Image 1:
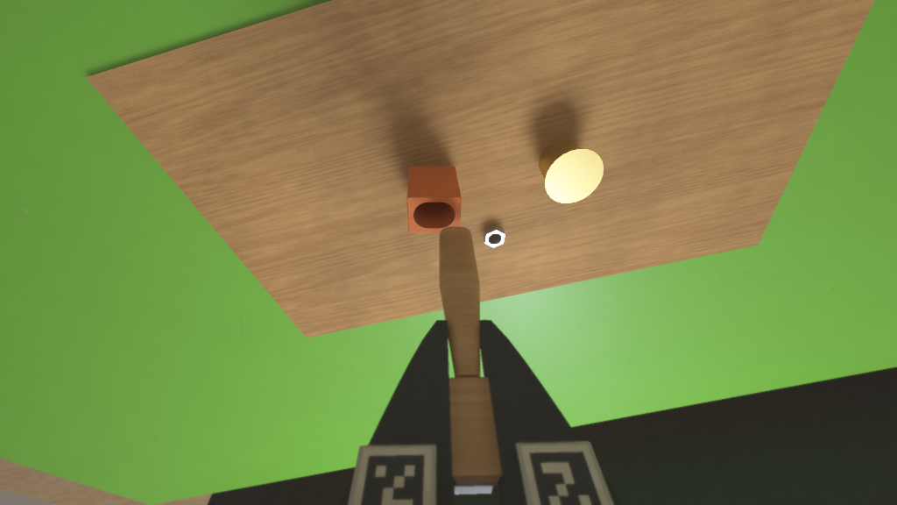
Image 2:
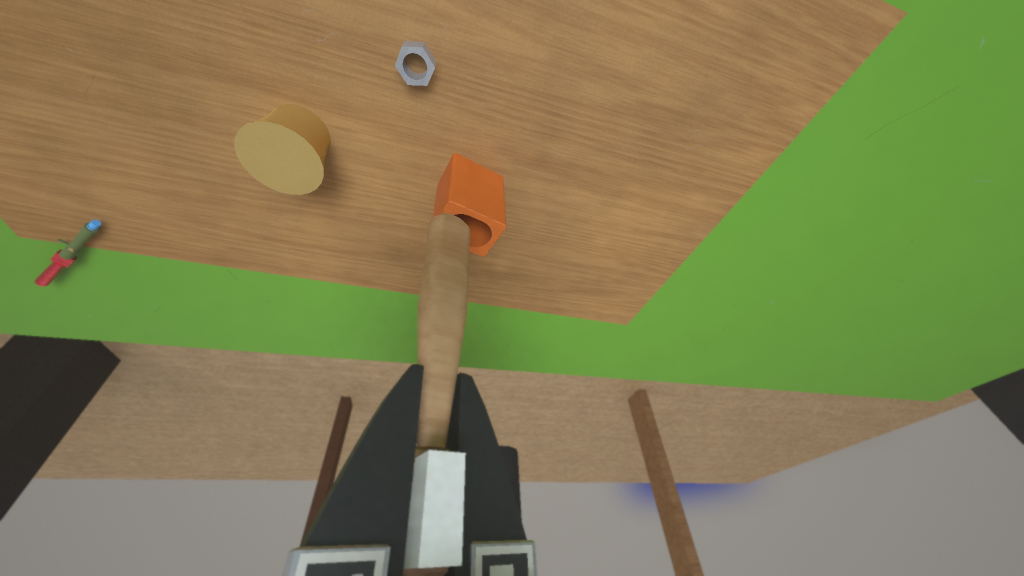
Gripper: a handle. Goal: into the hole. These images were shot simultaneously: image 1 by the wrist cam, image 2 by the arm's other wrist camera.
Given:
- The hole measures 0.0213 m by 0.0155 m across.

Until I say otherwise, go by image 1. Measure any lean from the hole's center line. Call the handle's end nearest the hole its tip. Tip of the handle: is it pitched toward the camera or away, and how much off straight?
Away, 4.3°

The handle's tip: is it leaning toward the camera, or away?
away

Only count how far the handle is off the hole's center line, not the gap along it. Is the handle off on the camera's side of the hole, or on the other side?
the other side

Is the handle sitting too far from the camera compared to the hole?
Yes

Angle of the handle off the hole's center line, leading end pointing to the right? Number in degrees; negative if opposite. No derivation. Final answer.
1.6

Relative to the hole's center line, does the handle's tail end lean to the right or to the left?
Left

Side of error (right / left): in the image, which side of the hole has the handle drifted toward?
Right

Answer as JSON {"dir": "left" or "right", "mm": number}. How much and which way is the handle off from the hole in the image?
{"dir": "right", "mm": 10}

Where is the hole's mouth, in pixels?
(434, 215)

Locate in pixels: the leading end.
(455, 232)

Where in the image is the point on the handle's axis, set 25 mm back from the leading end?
(457, 260)

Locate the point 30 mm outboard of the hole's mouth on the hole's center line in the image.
(436, 251)

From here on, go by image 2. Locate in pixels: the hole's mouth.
(467, 231)

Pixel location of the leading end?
(450, 220)

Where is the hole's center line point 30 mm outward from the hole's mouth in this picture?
(465, 283)

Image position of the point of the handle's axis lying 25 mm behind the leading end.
(446, 269)

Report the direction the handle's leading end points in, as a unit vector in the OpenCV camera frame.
[-0.04, -0.80, 0.60]

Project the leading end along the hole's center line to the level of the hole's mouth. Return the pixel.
(451, 211)

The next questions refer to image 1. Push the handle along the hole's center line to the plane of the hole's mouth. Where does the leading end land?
(454, 225)

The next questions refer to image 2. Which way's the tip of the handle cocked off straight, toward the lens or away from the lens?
Toward

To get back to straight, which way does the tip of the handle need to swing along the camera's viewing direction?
Away from the camera

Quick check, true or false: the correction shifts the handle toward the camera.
False

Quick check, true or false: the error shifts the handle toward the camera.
True
